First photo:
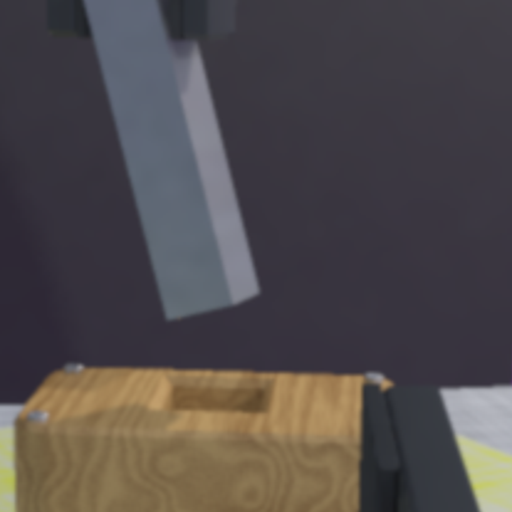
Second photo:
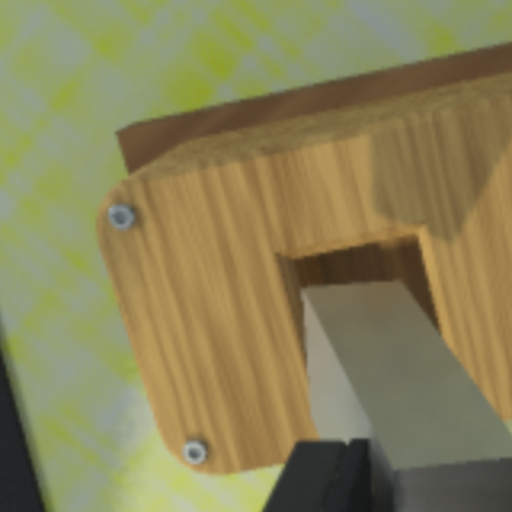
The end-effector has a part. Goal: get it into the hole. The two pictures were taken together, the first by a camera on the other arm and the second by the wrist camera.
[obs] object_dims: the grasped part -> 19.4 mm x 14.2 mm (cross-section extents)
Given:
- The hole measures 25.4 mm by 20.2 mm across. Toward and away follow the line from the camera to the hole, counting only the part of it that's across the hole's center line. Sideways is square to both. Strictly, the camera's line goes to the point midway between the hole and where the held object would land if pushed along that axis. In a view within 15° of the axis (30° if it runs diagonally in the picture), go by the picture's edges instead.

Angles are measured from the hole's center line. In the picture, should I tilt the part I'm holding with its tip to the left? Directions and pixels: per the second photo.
No
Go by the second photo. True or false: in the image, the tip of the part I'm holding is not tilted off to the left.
False
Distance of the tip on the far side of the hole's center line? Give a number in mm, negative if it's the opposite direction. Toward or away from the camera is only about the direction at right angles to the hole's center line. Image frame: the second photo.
-1
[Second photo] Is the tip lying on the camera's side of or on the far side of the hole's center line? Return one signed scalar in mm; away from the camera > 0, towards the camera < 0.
-1
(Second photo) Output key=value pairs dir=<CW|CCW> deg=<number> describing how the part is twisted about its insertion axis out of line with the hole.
dir=CW deg=12
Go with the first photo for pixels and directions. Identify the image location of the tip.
(214, 306)
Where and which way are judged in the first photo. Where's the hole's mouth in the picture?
(213, 393)
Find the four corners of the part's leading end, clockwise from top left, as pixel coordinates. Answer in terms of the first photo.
(167, 320), (196, 307), (259, 292), (233, 304)
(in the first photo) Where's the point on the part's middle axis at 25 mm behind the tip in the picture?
(183, 185)
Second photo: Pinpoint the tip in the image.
(355, 347)
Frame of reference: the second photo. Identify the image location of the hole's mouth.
(373, 326)
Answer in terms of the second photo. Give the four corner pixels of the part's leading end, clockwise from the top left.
(302, 287), (400, 280), (405, 405), (310, 414)
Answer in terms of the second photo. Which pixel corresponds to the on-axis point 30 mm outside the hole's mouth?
(349, 382)
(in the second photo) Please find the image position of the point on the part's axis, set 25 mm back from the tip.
(387, 408)
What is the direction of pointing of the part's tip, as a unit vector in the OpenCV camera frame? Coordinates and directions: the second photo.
[-0.29, -0.40, 0.87]
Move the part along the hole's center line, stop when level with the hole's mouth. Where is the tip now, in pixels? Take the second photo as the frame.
(369, 315)
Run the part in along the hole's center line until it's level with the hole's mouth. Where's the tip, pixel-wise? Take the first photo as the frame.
(213, 395)
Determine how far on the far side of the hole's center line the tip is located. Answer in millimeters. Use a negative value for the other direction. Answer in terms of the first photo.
-2
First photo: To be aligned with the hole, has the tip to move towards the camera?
no
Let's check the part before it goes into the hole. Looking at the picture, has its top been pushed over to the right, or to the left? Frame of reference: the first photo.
Left
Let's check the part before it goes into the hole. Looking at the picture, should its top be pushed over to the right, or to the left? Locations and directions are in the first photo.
Right
